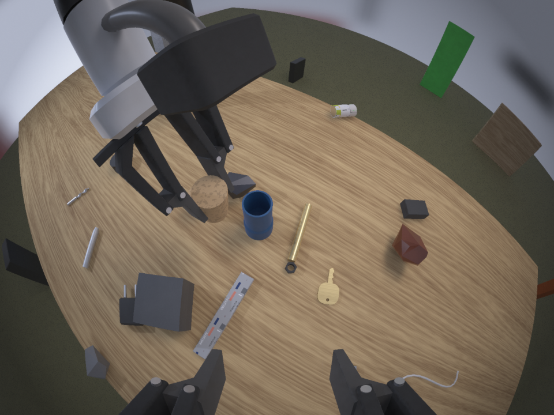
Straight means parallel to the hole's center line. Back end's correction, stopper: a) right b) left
b

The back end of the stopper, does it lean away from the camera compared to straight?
No

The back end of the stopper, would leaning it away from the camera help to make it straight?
Yes

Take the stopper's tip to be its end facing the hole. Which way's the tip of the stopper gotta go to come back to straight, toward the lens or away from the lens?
Toward

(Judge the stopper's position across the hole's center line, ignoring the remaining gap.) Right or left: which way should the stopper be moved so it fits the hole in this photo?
right

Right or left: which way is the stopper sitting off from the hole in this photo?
left

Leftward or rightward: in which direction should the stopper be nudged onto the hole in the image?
Rightward

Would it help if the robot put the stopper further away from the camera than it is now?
Yes
